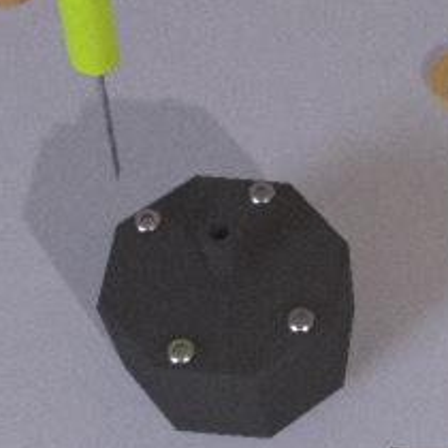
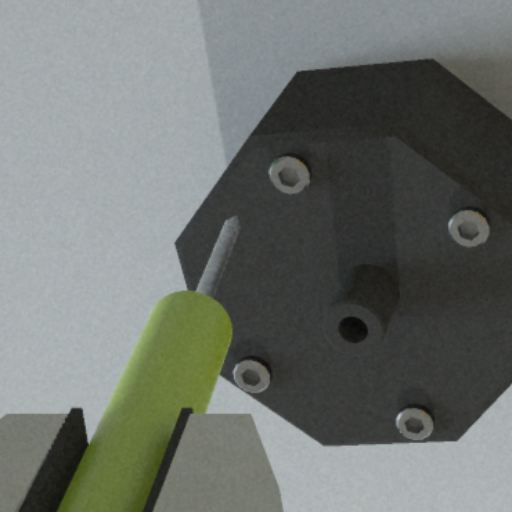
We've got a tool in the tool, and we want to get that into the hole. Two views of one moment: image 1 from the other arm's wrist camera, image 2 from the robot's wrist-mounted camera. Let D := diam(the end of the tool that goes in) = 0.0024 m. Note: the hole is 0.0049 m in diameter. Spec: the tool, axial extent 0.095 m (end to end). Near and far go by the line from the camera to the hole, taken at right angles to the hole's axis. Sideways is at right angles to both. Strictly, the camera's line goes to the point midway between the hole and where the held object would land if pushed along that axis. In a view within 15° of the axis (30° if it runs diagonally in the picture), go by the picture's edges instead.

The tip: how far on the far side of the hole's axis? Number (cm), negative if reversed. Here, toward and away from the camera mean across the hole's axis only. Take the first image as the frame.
1.8

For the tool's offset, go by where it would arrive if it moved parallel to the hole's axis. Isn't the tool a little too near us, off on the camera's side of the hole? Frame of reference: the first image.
No

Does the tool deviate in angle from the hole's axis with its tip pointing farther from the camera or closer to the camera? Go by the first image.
closer

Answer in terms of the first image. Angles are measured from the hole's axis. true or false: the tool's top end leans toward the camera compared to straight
false

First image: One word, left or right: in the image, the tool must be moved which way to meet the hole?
right

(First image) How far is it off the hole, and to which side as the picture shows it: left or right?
19 mm to the left
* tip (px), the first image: (117, 180)
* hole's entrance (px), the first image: (219, 231)
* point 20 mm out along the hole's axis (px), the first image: (205, 180)
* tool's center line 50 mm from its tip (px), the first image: (85, 5)
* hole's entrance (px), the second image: (353, 329)
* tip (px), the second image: (236, 216)
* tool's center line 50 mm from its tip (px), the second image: (170, 379)
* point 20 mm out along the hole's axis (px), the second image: (323, 396)
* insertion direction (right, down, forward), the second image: [0.14, -0.54, 0.83]
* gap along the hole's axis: 0.6 cm
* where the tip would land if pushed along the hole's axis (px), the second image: (247, 199)
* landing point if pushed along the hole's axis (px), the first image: (123, 195)
